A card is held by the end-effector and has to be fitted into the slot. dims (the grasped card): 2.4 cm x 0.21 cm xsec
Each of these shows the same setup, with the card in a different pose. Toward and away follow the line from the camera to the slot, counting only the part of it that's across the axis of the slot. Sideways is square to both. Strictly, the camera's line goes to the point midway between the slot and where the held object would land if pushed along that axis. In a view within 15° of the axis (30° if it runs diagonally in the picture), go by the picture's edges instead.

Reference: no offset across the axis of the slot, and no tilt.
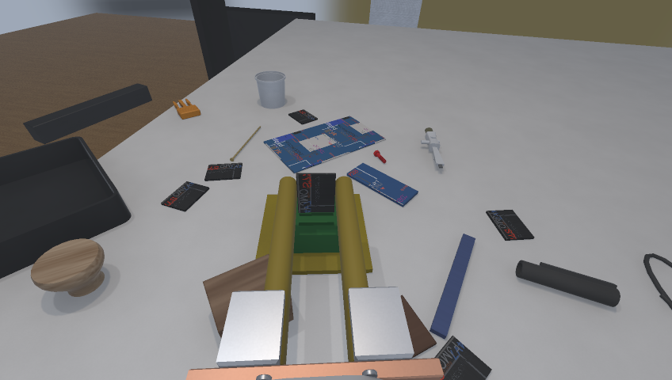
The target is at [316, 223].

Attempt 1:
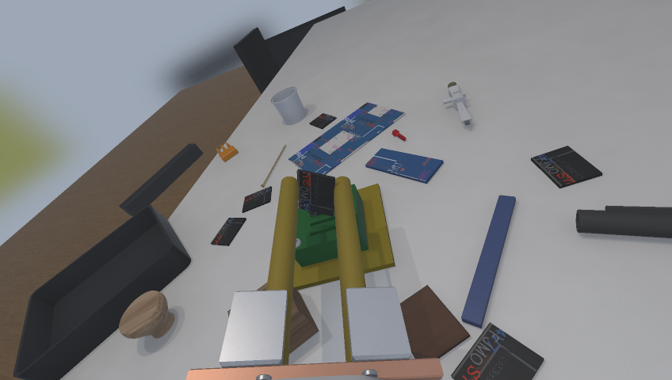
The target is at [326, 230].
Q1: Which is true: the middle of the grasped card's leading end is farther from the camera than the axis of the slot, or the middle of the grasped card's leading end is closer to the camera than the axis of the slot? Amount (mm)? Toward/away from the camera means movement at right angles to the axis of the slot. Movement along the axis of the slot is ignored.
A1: farther, 5.6 mm
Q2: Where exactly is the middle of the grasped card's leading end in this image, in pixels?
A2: [316, 211]
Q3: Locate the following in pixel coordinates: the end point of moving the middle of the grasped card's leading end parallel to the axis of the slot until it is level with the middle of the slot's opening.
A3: [324, 224]
